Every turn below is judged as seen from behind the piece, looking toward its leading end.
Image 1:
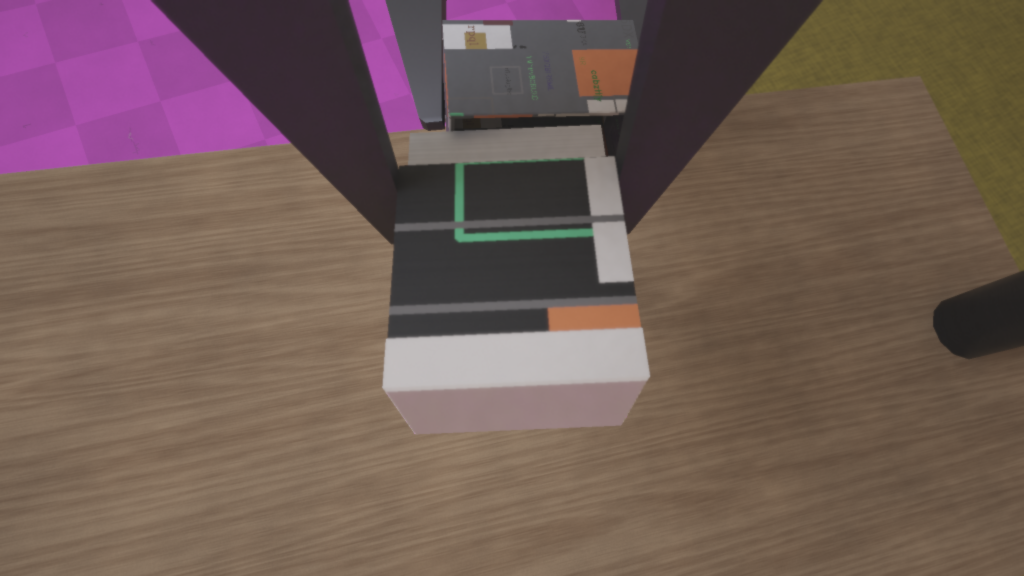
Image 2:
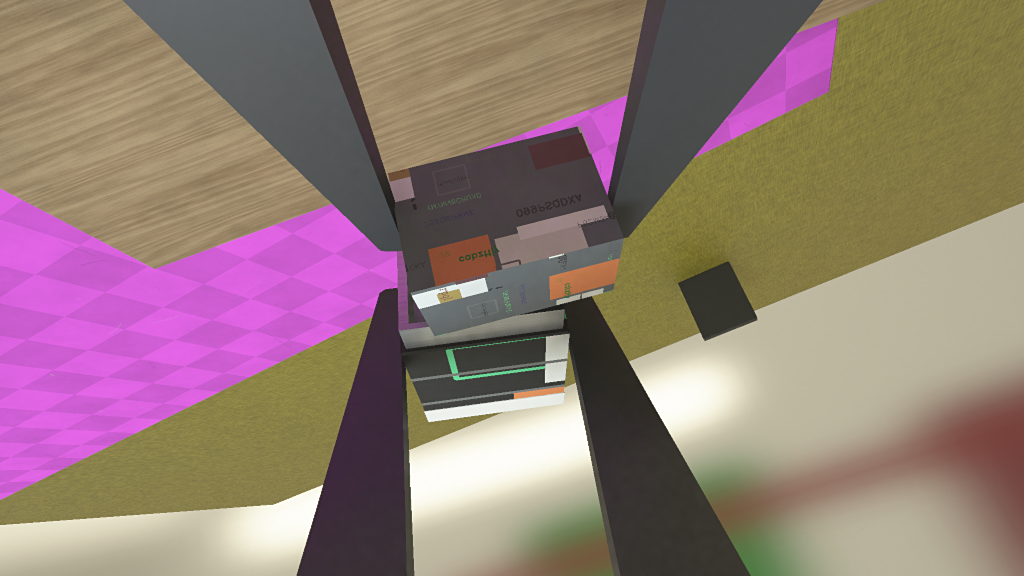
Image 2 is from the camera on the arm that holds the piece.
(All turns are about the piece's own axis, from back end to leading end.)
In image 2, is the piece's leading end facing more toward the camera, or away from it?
Away
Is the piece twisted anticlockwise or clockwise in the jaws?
Anticlockwise
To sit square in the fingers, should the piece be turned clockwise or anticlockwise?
Clockwise
